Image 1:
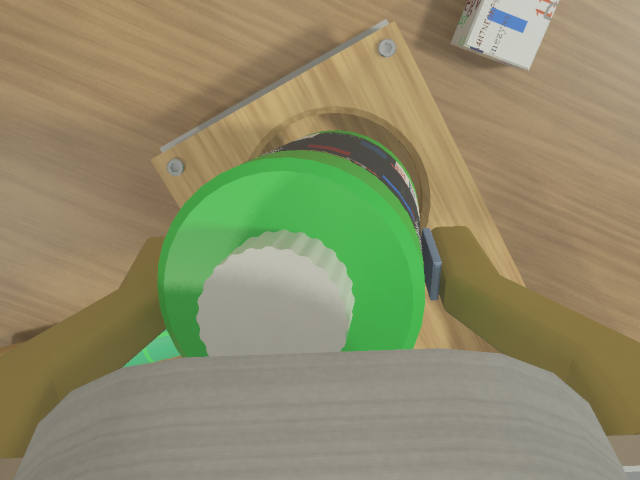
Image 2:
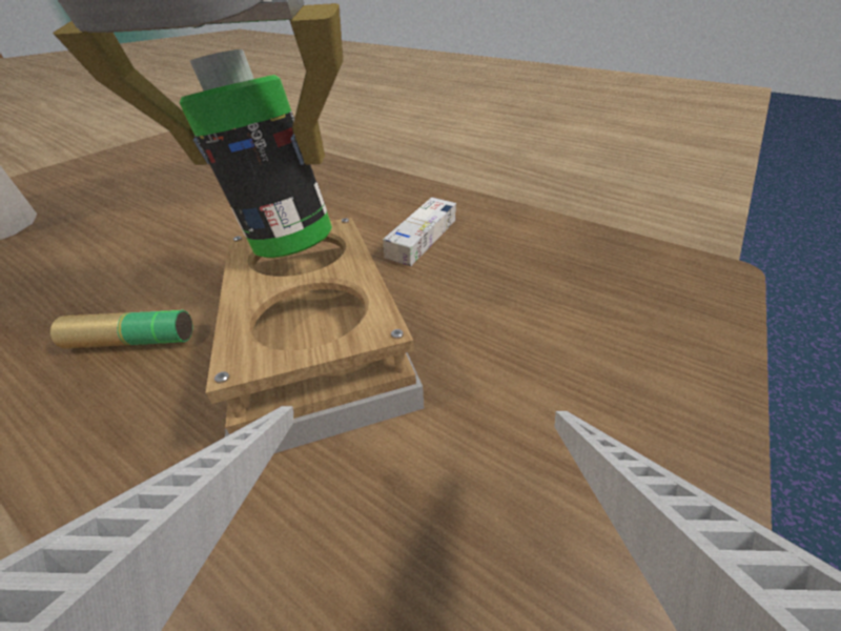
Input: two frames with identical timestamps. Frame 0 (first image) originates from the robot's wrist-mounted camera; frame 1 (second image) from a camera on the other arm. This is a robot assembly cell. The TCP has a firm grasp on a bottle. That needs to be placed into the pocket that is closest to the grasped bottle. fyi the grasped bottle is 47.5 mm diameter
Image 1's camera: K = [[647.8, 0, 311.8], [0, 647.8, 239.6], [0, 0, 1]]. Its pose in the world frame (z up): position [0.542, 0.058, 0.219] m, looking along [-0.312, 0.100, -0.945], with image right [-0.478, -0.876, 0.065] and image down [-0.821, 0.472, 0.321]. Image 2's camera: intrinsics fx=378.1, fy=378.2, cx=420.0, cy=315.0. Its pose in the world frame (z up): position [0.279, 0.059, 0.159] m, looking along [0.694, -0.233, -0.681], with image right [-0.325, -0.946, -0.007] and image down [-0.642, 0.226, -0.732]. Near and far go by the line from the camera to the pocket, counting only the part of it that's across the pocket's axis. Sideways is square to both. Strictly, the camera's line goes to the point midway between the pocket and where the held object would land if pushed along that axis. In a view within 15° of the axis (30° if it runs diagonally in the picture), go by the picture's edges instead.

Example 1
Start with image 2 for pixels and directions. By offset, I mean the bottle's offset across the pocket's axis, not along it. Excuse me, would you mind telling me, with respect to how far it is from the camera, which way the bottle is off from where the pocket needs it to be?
Too near the camera
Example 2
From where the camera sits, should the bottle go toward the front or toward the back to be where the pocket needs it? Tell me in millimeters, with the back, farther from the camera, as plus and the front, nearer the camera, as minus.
+0.8 mm
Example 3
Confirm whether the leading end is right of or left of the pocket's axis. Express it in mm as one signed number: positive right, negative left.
-0.5
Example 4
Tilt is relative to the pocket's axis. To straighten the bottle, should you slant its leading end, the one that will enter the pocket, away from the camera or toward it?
away
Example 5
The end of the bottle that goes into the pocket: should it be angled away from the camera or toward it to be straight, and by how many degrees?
Away from the camera, 5°
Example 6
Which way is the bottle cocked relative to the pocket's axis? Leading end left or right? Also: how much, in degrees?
Right, 8°
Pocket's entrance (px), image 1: (334, 204)
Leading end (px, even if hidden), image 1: (335, 212)
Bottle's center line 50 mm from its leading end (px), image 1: (310, 254)
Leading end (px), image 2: (294, 240)
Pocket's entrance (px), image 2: (298, 251)
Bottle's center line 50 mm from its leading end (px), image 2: (257, 151)
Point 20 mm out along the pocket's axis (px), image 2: (289, 220)
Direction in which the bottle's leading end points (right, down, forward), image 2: [0.19, 0.80, 0.57]
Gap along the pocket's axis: 7.9 mm
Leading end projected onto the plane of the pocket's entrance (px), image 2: (297, 252)
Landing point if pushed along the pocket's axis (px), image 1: (334, 207)
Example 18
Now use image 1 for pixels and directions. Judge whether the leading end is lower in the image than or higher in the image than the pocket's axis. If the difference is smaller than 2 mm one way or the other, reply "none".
none
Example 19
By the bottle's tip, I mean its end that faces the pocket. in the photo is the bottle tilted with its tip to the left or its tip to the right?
right
